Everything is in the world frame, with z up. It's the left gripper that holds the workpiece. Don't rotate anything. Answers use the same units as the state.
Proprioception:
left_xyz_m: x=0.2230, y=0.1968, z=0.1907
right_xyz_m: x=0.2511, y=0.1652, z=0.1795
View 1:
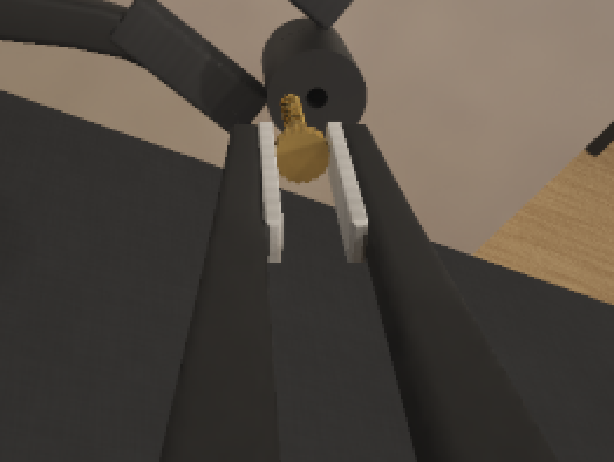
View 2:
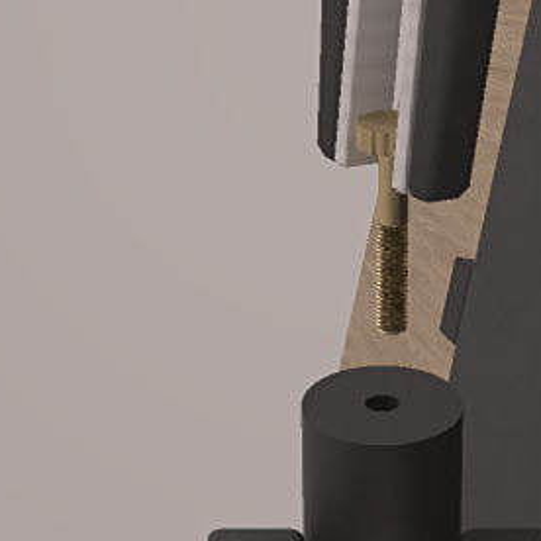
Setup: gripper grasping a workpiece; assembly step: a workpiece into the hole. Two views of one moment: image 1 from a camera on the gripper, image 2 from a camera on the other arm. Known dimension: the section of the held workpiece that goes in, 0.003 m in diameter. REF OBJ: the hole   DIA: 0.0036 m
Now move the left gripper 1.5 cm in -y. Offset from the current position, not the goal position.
x=0.0000, y=-0.0150, z=0.0000
